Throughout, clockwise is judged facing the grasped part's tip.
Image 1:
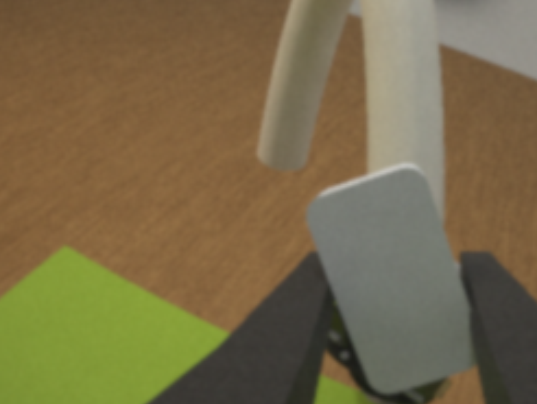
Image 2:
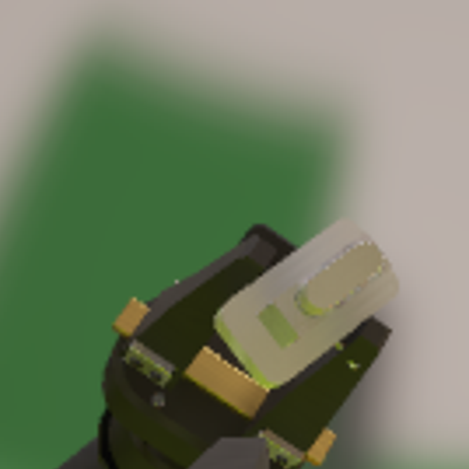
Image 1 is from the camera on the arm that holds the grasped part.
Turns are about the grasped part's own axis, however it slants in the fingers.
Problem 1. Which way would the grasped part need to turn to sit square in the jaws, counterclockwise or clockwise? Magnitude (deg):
counterclockwise, 19°

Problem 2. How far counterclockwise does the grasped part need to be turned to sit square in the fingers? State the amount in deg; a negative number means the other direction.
+19

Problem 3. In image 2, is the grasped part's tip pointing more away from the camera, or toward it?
toward
